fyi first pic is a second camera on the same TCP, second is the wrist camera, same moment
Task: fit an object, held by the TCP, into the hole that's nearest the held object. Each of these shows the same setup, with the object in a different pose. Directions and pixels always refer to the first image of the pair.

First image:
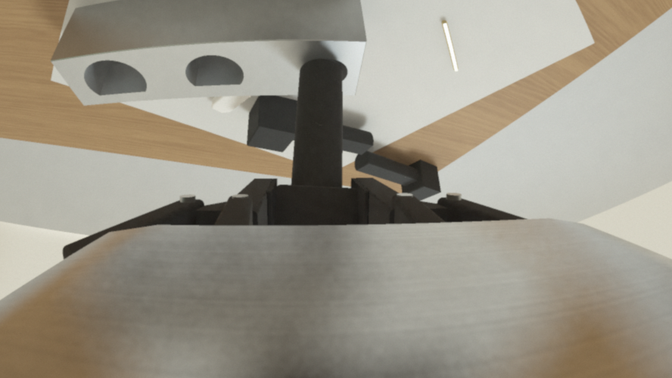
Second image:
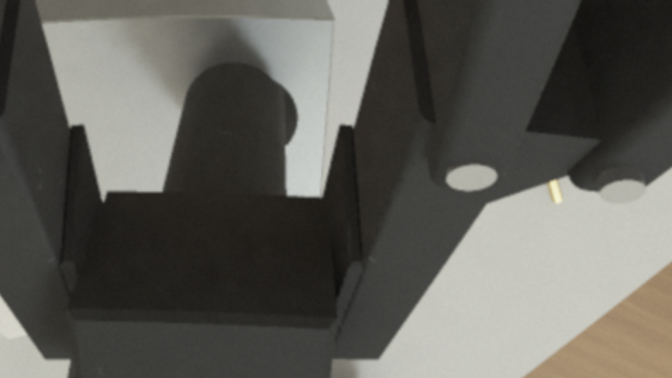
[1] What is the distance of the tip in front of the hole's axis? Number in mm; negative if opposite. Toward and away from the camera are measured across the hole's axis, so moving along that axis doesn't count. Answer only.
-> 4.6
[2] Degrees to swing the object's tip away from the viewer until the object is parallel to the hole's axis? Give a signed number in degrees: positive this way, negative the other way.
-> -2
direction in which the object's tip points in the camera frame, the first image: [0.04, -0.91, 0.41]
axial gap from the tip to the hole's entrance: 3.1 mm

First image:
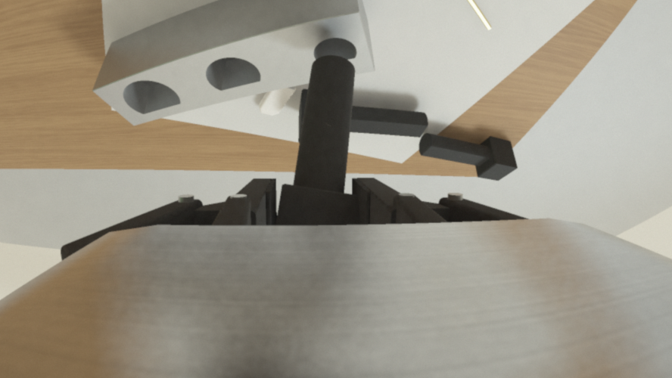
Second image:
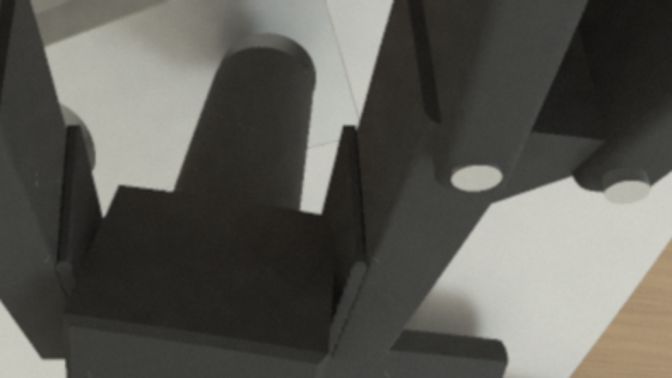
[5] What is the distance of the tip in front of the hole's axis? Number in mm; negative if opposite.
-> 1.4
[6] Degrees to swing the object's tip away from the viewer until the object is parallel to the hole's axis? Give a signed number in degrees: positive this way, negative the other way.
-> 3
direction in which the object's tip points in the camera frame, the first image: [0.12, -0.93, 0.35]
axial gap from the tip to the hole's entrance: 12.1 mm
